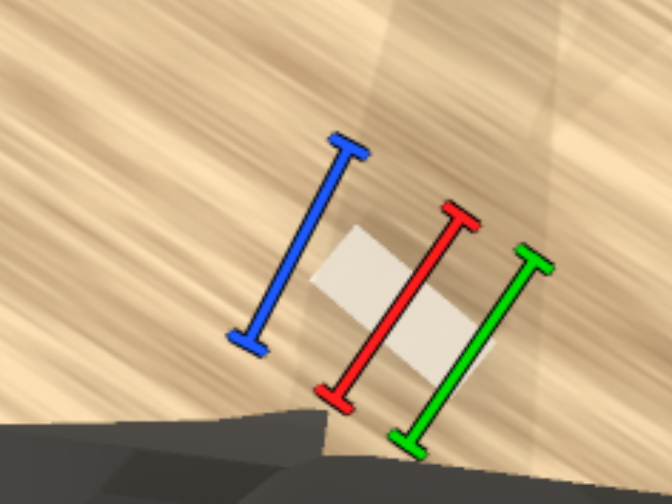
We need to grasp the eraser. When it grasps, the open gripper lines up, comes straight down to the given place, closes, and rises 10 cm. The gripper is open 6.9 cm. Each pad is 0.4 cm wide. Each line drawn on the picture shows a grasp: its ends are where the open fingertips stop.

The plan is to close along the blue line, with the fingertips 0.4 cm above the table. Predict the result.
The fingers miss it, and close on air.
